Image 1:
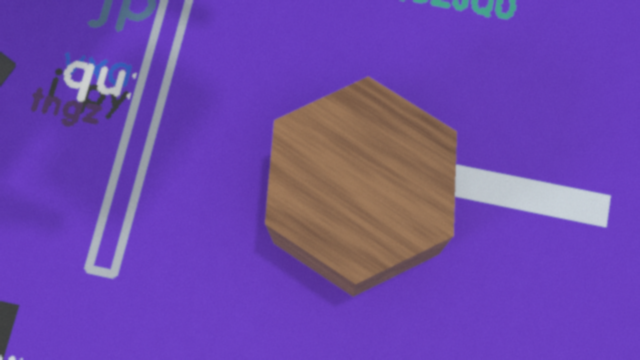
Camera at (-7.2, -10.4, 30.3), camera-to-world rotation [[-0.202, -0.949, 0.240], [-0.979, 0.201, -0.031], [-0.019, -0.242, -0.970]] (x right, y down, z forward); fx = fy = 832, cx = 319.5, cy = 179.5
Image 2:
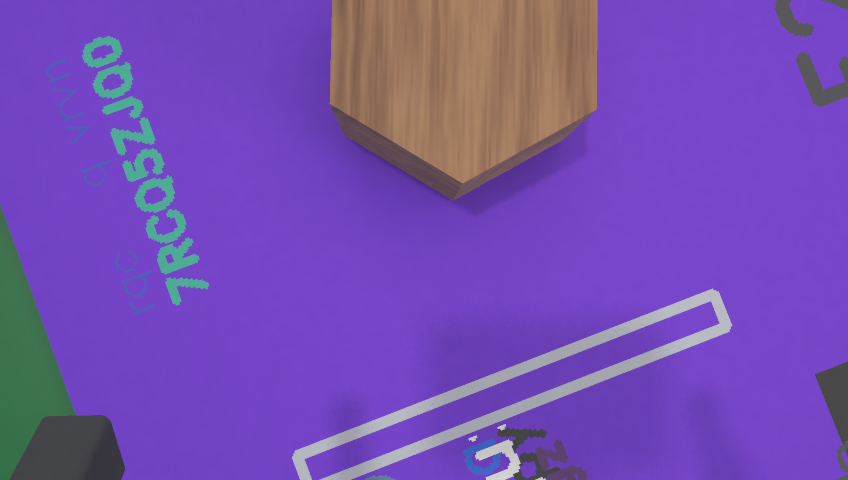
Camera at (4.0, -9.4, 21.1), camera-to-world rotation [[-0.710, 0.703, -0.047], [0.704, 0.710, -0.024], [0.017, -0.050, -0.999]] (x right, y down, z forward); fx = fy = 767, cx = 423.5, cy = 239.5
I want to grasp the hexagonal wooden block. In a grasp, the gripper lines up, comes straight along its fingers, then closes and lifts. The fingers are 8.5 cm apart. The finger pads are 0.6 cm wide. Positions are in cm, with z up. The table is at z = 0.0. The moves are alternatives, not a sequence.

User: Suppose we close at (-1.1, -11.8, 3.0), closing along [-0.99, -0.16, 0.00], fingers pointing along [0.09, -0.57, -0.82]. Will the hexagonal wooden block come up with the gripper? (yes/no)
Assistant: yes

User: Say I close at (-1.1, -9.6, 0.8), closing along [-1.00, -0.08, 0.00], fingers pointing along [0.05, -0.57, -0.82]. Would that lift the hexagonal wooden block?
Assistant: No

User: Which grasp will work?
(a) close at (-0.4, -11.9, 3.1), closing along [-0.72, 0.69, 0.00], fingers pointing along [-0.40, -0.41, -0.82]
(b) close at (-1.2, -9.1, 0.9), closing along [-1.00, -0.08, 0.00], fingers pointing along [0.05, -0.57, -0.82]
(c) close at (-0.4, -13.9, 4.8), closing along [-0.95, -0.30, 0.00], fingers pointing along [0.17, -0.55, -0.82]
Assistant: (a)

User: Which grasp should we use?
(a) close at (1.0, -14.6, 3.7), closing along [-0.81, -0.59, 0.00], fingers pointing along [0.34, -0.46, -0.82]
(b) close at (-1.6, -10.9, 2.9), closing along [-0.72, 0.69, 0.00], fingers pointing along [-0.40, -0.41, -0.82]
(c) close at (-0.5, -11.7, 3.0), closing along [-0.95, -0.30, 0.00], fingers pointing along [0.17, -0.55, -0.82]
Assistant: (c)

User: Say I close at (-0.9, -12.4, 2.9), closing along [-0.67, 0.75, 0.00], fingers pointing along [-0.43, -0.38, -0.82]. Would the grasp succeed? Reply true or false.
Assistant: true

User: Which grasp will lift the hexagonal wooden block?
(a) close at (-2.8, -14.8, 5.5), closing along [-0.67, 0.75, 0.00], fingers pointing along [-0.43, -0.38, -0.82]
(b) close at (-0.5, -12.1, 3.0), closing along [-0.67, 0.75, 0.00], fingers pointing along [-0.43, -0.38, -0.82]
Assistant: (b)

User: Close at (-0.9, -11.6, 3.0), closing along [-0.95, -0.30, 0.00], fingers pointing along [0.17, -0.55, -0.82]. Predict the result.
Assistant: It's held firmly, and lifts cleanly.
